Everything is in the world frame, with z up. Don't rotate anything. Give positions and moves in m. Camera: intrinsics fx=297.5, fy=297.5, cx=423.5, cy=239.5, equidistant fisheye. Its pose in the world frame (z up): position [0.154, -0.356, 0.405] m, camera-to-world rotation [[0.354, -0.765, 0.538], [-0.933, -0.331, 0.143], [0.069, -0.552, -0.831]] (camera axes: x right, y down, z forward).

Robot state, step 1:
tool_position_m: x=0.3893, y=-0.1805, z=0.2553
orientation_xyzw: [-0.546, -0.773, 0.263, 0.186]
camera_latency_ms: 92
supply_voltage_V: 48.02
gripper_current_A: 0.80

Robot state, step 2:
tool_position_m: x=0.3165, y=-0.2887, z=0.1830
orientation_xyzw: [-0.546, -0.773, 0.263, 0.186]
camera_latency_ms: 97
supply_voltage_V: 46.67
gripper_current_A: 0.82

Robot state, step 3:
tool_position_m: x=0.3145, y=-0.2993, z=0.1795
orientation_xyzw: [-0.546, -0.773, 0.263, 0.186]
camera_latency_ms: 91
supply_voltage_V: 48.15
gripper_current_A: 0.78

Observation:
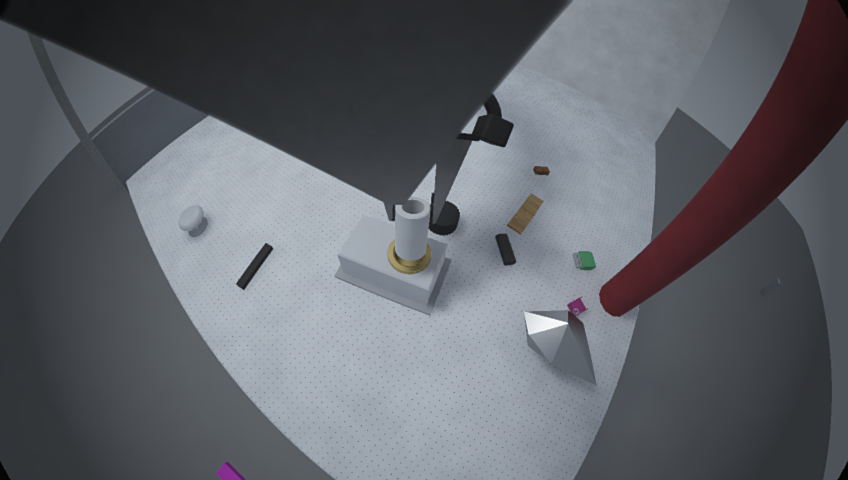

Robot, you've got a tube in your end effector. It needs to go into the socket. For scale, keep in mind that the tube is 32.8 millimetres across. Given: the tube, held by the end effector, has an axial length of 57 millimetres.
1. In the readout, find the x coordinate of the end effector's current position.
0.3145 m
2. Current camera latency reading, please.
91 ms
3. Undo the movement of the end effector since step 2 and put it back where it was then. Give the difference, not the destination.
x=0.0020, y=0.0106, z=0.0035
